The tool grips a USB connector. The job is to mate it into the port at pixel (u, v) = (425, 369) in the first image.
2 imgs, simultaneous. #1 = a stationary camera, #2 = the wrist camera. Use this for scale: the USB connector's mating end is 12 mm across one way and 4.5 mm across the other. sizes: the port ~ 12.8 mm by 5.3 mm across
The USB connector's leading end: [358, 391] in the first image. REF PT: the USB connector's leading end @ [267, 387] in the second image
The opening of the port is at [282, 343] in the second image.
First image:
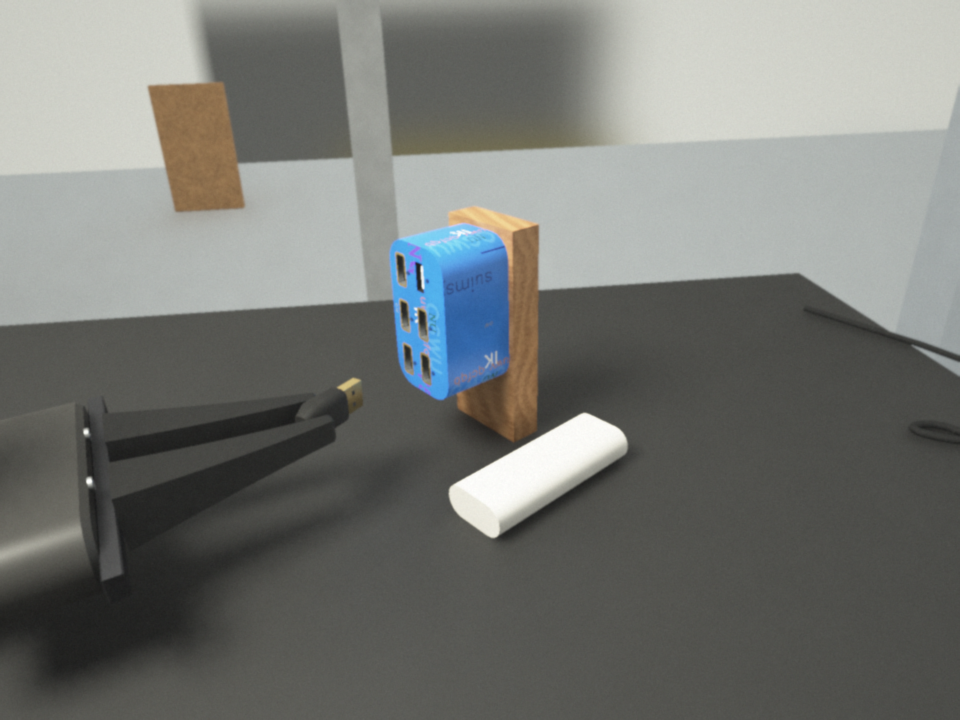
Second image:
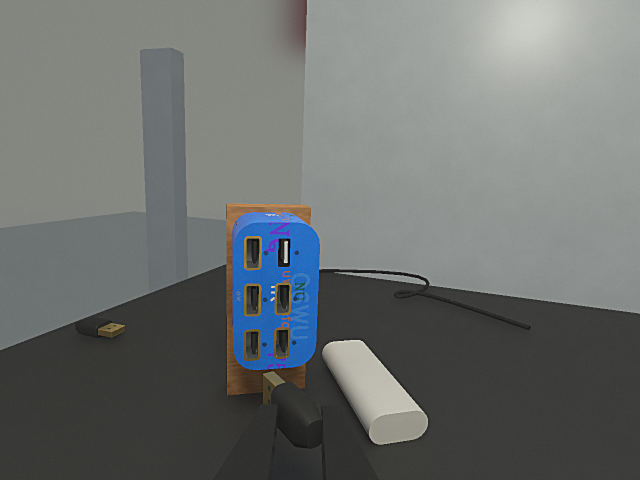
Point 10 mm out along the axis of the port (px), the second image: [285, 353]
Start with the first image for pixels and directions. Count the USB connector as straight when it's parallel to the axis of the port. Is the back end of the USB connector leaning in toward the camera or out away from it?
toward
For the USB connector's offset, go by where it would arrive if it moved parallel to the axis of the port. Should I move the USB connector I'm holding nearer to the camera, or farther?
I should move it nearer.
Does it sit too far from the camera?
Yes.
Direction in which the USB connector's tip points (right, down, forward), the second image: [-0.54, -0.14, 0.83]
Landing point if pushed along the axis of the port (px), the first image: [414, 370]
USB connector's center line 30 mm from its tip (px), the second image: [309, 427]
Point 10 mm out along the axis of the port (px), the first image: [406, 376]
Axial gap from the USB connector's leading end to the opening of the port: 28.5 mm
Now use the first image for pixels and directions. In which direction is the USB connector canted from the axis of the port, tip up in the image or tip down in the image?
Up
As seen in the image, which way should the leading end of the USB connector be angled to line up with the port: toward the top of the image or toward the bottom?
bottom
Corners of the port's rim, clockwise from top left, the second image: [276, 330], [288, 329], [287, 356], [275, 356]
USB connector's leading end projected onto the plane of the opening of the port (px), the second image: [261, 353]
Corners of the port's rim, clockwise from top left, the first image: [421, 353], [428, 357], [430, 384], [423, 379]
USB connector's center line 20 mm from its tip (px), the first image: [326, 411]
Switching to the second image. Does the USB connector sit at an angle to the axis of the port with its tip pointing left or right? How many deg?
Left, 20°
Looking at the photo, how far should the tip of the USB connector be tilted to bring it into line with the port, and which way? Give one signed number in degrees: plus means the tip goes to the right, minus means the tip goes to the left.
20°
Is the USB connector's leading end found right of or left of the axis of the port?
Left
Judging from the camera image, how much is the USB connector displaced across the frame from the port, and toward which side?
10.0 mm toward the left
